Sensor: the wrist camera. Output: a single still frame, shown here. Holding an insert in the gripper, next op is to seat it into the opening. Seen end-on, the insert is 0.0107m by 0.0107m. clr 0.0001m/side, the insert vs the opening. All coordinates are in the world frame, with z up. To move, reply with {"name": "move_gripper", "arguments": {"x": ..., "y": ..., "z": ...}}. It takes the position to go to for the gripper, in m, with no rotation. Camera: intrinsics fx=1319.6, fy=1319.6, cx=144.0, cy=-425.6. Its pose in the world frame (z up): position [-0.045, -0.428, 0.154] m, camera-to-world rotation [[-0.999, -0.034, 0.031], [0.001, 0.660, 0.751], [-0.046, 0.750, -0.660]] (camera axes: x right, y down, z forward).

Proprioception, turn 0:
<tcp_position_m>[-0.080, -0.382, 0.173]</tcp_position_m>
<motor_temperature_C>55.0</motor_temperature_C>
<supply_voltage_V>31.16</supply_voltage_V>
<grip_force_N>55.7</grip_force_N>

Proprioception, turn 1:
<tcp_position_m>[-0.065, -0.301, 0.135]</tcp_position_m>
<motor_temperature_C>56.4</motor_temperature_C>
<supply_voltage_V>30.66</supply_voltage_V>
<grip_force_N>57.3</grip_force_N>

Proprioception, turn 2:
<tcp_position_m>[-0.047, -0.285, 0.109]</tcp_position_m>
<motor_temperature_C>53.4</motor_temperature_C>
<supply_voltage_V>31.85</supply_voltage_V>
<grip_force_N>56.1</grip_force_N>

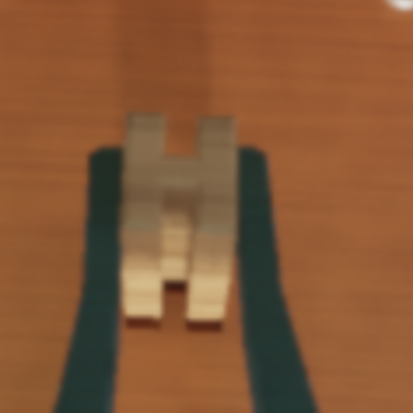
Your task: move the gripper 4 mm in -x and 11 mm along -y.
{"name": "move_gripper", "arguments": {"x": -0.051, "y": -0.296, "z": 0.109}}
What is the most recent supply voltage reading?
31.85 V
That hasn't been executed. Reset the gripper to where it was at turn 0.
{"name": "move_gripper", "arguments": {"x": -0.080, "y": -0.382, "z": 0.173}}
